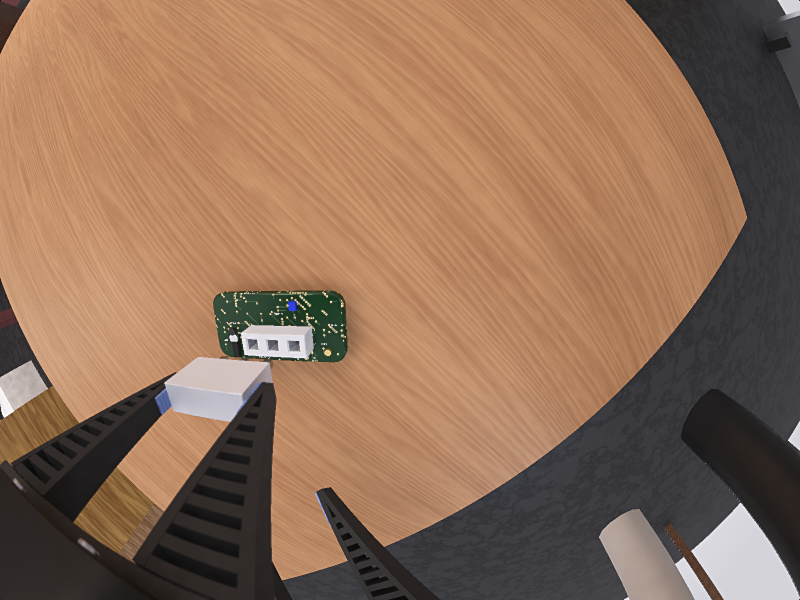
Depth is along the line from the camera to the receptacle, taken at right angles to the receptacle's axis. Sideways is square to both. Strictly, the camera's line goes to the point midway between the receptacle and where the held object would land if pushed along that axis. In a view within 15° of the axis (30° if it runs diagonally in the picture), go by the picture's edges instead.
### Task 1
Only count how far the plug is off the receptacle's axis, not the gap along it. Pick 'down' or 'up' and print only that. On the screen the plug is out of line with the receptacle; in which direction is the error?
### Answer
up
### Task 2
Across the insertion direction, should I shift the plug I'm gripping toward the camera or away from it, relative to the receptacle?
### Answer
I should shift it toward the camera.
